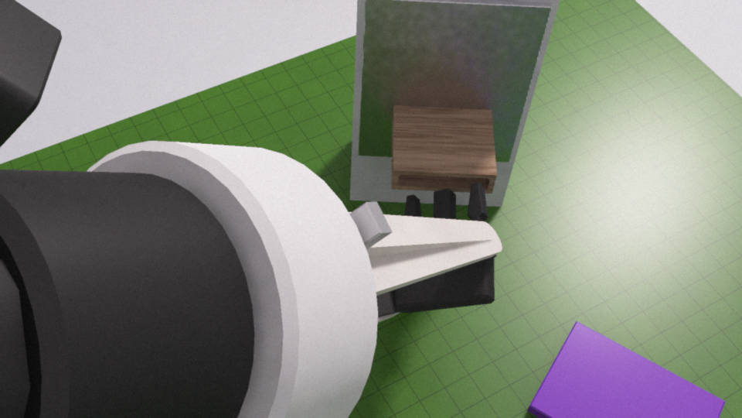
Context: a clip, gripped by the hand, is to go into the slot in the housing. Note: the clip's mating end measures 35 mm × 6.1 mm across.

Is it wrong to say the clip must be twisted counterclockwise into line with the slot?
Yes
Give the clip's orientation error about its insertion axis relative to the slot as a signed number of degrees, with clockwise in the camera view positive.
-31°
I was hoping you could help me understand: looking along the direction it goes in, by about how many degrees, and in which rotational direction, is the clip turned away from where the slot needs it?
31° counterclockwise
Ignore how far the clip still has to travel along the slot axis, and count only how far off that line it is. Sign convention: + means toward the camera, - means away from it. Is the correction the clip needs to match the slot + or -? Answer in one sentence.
The correction is +.
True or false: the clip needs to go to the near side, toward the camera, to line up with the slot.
True
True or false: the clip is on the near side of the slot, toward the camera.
False
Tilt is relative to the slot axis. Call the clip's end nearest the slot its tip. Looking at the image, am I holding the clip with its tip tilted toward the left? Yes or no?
No
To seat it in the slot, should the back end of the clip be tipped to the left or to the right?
right
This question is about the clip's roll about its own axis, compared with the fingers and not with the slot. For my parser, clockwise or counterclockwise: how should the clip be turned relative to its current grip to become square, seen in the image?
counterclockwise
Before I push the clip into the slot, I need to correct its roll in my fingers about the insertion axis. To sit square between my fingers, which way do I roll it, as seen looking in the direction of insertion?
Counterclockwise
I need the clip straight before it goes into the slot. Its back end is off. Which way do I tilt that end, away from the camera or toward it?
Toward the camera.
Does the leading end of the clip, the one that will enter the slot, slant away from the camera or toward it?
toward
